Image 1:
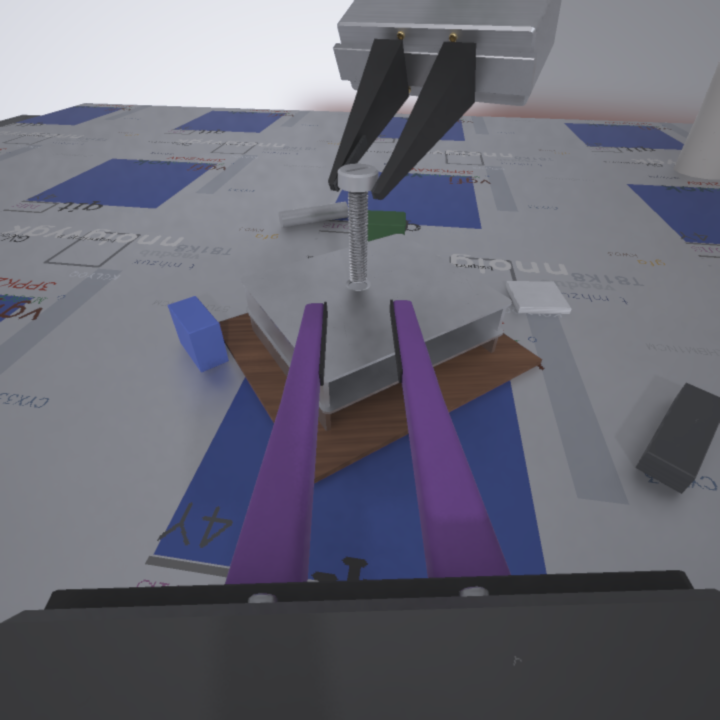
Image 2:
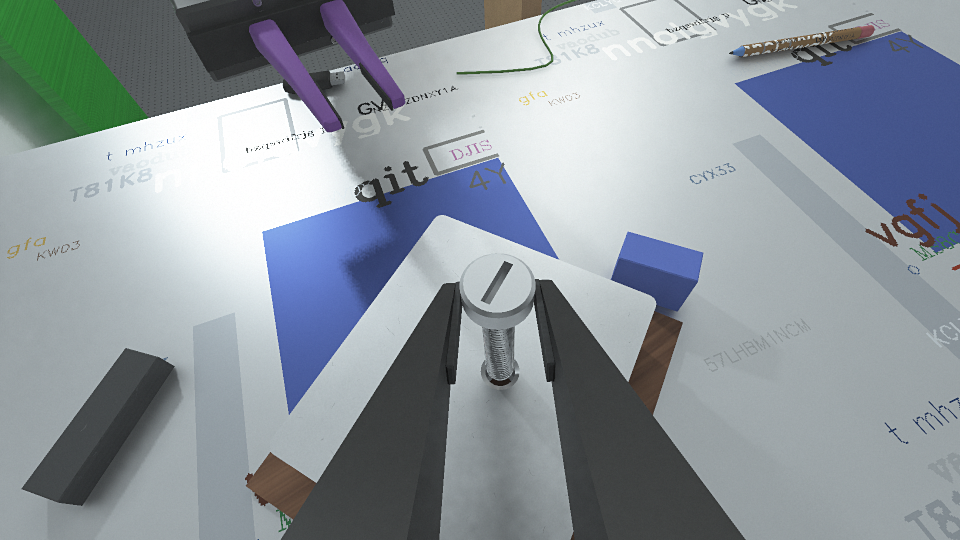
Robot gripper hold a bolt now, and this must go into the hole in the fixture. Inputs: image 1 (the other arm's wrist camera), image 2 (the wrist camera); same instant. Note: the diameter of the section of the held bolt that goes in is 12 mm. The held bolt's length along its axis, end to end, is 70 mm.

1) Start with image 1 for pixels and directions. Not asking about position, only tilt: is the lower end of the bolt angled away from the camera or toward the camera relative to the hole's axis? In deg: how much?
0 degrees
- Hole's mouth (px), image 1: (358,284)
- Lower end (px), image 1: (358,279)
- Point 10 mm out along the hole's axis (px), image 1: (358,270)
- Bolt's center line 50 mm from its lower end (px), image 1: (358,204)
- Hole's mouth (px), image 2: (500,370)
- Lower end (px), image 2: (499,367)
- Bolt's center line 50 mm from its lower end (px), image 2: (498,313)
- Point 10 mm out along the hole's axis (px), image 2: (499,362)
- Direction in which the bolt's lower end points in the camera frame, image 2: [0.05, 0.55, 0.84]
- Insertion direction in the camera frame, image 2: [0.05, 0.54, 0.84]
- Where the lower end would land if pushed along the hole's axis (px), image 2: (500,370)
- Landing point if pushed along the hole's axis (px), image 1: (358,284)
